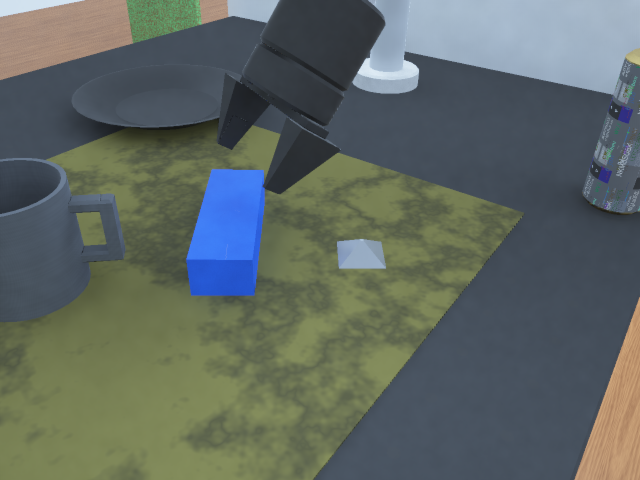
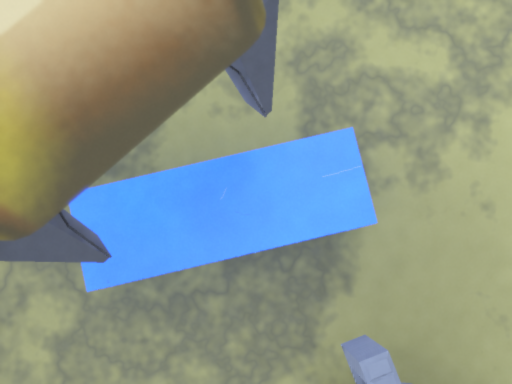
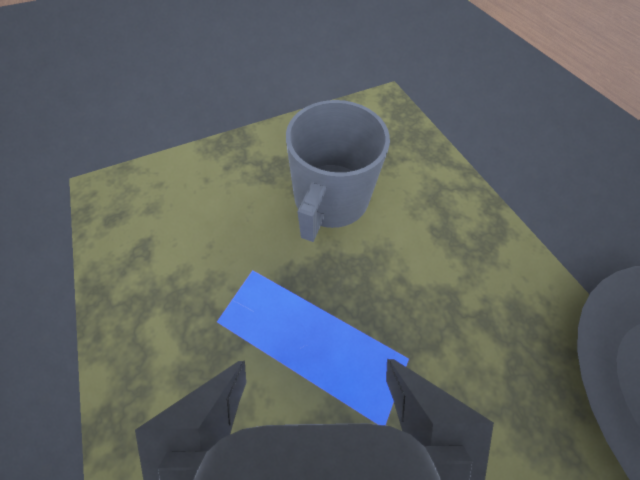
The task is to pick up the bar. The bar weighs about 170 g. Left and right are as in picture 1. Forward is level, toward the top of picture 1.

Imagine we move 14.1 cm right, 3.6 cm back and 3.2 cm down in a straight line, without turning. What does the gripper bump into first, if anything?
Nothing
